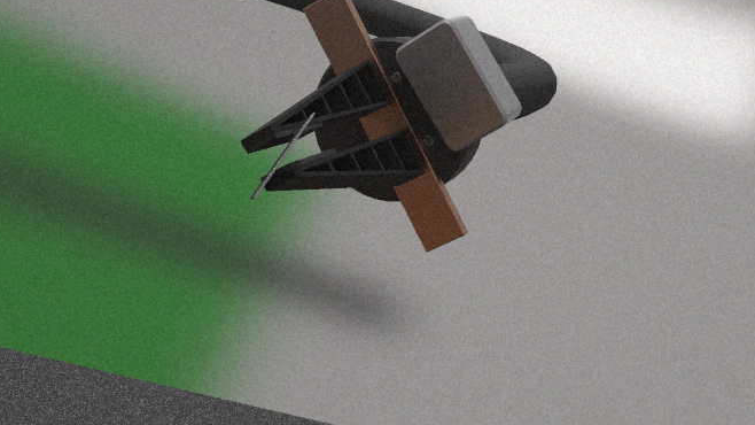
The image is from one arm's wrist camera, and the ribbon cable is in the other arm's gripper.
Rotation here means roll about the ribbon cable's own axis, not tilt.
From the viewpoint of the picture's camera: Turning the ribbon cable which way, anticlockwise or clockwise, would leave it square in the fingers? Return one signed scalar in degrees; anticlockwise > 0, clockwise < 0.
-32

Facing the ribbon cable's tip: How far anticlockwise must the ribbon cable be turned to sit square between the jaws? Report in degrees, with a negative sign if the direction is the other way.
-32
